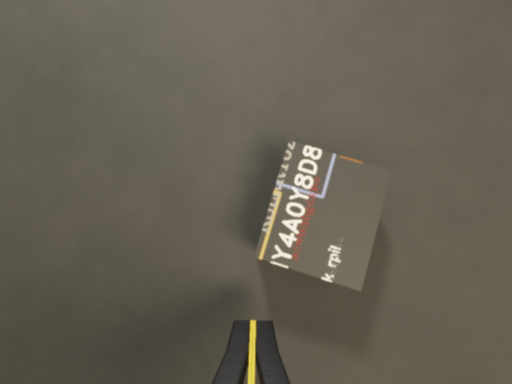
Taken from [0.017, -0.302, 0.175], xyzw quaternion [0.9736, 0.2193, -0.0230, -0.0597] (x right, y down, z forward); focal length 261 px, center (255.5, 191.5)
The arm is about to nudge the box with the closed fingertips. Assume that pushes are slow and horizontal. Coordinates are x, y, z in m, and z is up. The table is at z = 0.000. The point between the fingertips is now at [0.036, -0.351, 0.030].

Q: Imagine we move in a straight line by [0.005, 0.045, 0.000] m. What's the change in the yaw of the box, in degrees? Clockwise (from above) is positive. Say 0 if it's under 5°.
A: 0
